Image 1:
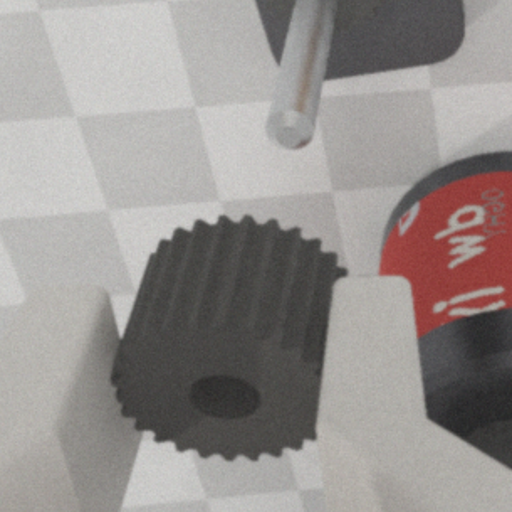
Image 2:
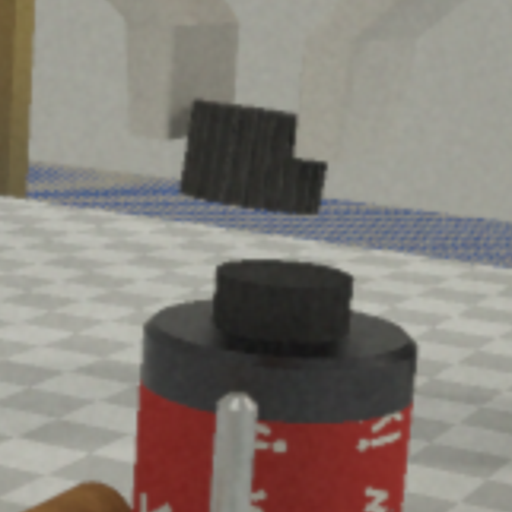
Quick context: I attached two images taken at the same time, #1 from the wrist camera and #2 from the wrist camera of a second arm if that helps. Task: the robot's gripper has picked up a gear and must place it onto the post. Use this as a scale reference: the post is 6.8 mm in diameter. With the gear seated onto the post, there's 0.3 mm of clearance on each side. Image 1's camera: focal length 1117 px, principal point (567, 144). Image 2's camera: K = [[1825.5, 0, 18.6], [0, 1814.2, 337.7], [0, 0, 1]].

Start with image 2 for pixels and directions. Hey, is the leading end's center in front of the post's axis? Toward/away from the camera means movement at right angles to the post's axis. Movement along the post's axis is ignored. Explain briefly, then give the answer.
Image 2: leading end at (248, 202), post at (238, 395)
Image 1: leading end at (250, 286), post at (288, 136)
Let g be the gap along the axis, d the offset away from image 2's camera, and s the offset to the right in image 2
s ≈ -0.7 mm
In image 2 it looks 32.0 mm out along the axis: 0.96 g + 0.26 d = 32.0
In image 1 it looks -0.6 mm across the axis (right is positive): 0.68 d - 0.73 s = -0.6
Solving: g = 33.8 mm, d = -1.6 mm
Final answer: Yes
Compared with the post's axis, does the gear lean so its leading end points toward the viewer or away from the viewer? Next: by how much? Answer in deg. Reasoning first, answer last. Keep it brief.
If it were straight, the gear would be seen about 81° from end-on
It's seen about 85° from end-on
Its rear end leans 85 - 81 = 4° away from the viewer, so its leading end points toward the viewer
Final answer: Toward, 4°
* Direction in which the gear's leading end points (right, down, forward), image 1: [-0.04, -0.65, 0.76]
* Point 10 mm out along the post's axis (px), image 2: (242, 338)
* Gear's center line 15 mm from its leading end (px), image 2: (263, 112)
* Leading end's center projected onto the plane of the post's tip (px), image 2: (233, 397)
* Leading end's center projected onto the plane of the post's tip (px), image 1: (285, 126)
